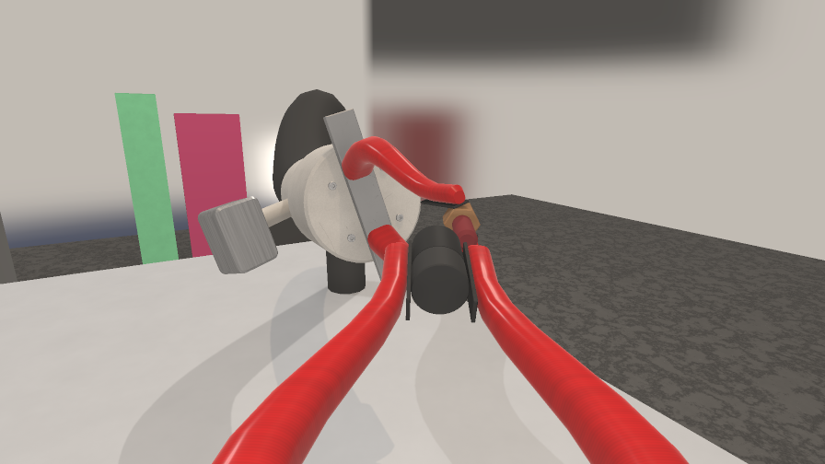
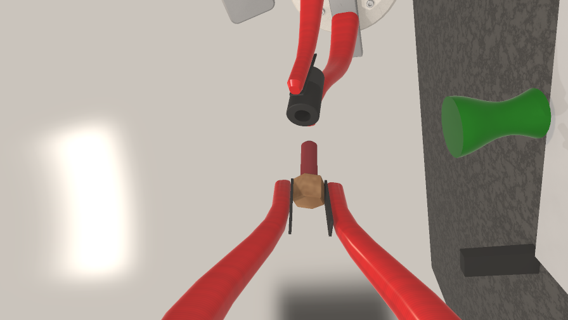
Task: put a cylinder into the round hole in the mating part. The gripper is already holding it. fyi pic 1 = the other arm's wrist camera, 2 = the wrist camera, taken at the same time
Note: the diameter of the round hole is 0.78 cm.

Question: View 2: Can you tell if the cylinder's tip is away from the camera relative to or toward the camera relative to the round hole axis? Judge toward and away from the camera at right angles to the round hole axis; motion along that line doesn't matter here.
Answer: away

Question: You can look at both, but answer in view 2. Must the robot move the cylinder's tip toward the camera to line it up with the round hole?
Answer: yes

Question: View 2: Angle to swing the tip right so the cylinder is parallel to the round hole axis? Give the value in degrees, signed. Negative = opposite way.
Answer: 6

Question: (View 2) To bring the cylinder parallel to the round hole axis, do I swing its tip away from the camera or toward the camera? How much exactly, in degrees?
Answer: toward, 1°

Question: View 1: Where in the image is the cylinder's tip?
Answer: [467, 241]

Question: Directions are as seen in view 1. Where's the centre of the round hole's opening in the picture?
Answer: [436, 247]

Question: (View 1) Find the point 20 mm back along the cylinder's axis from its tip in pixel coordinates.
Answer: [462, 224]

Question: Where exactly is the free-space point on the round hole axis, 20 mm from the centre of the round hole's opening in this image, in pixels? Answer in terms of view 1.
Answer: [433, 222]

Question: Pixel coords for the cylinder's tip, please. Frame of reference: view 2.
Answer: [309, 143]

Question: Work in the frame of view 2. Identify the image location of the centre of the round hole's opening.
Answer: [302, 116]

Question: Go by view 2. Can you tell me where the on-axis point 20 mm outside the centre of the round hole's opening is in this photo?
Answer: [296, 151]

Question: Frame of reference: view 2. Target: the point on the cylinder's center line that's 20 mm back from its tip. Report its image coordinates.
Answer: [308, 180]

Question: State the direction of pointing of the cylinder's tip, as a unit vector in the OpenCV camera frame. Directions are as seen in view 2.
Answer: [0.06, -0.84, 0.54]

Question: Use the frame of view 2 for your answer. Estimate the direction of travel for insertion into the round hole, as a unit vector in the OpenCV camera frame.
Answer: [0.17, -0.83, 0.52]

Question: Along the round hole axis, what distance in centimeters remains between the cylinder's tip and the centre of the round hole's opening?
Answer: 0.81 cm

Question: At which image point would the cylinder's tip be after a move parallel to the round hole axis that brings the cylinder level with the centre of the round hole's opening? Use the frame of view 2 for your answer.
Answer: [311, 130]

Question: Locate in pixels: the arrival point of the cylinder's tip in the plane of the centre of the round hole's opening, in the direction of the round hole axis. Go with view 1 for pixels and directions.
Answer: [469, 252]
